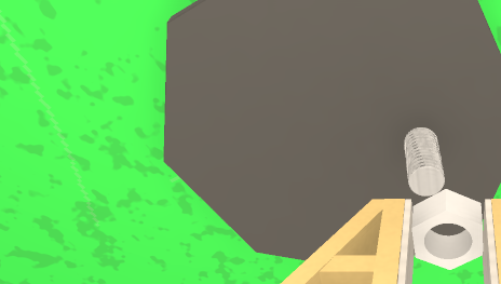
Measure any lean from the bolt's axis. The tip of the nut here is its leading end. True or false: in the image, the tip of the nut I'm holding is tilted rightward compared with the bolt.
True

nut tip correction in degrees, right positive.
-7

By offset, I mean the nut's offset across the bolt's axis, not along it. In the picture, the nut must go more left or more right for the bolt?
More left
